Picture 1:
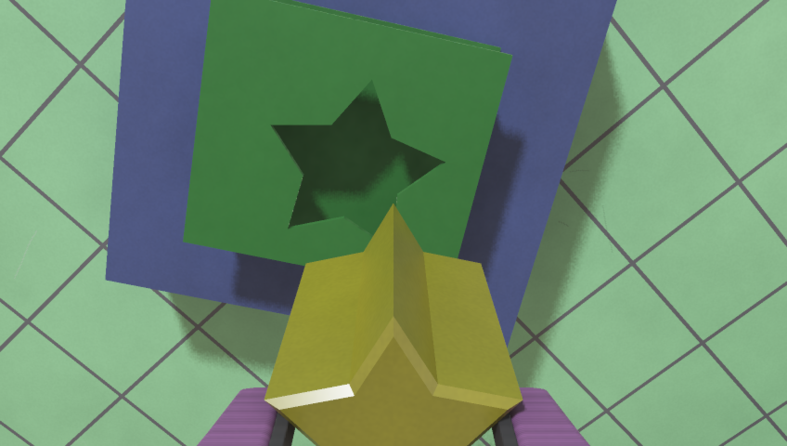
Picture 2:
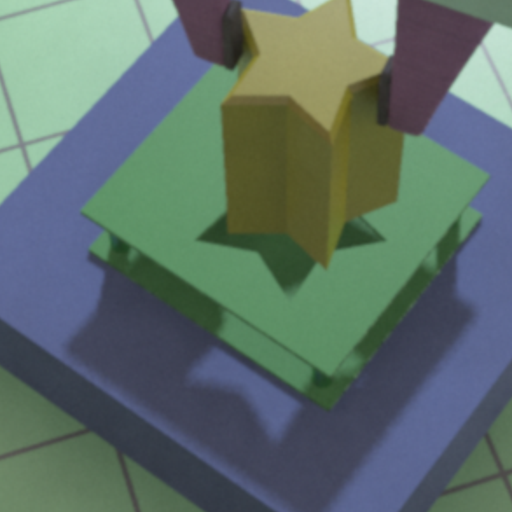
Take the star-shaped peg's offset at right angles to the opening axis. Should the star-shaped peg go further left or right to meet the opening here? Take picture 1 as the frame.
left
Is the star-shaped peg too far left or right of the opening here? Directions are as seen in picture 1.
right
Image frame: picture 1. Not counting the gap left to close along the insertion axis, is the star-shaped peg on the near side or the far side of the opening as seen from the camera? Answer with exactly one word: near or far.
far
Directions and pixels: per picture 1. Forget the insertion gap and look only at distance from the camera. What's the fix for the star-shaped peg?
Move it toward the camera.
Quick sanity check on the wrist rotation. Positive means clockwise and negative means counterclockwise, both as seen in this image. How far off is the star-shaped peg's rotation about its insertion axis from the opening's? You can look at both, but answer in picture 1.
-12°
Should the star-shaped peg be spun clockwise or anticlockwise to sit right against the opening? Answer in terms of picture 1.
clockwise
